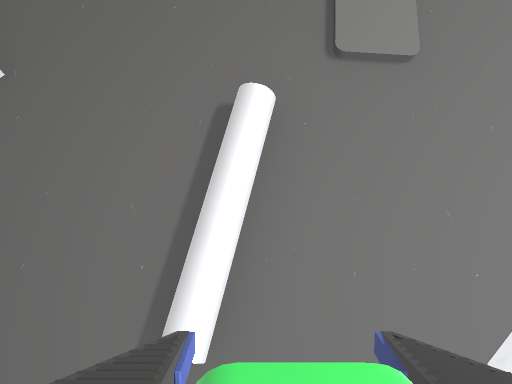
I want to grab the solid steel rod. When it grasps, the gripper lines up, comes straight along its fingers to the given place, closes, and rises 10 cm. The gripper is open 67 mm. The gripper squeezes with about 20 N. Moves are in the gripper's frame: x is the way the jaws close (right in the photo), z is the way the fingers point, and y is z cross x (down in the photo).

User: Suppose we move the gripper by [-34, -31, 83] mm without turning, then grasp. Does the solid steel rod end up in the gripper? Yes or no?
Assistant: No
